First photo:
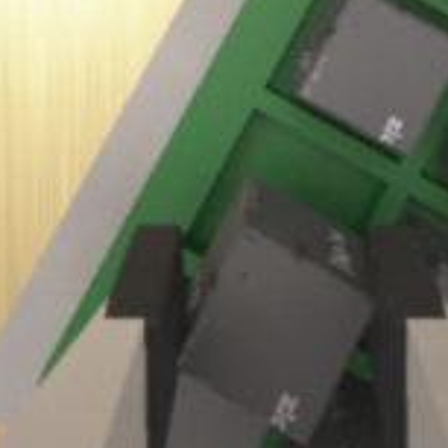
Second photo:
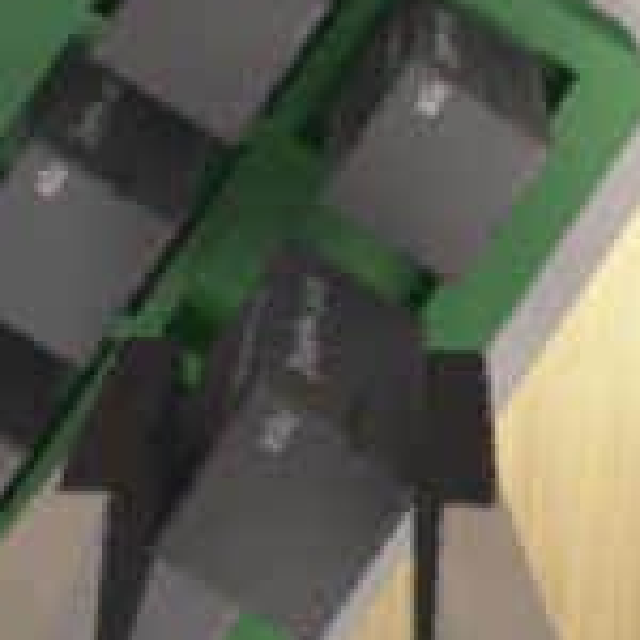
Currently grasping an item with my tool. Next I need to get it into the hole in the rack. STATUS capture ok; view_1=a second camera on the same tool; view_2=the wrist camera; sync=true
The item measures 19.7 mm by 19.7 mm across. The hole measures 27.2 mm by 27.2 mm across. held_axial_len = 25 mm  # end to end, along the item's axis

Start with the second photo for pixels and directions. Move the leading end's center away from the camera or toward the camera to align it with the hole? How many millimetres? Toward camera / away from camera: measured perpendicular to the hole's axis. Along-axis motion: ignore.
Away, 3.2 mm
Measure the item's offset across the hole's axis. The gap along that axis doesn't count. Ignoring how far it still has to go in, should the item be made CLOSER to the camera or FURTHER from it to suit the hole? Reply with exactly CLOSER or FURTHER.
FURTHER
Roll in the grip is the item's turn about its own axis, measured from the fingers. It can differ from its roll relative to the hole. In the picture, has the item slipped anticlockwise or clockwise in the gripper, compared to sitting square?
clockwise
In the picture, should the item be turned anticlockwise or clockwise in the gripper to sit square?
anticlockwise
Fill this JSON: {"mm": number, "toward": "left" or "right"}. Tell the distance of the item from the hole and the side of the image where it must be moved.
{"mm": 1.8, "toward": "left"}
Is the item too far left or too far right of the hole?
right
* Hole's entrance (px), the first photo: (284, 214)
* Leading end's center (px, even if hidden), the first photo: (273, 259)
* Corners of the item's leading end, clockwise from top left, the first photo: (250, 177), (352, 236), (296, 342), (194, 281)
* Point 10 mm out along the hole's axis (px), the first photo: (286, 234)
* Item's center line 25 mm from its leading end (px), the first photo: (274, 334)
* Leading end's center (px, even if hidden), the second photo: (312, 342)
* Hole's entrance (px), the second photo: (304, 301)
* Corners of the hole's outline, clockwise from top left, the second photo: (275, 159), (450, 269), (334, 441), (158, 333)
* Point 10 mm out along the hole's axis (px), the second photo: (295, 354)
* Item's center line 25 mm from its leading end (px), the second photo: (284, 519)
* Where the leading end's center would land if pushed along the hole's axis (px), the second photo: (323, 279)
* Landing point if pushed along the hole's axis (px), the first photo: (272, 232)
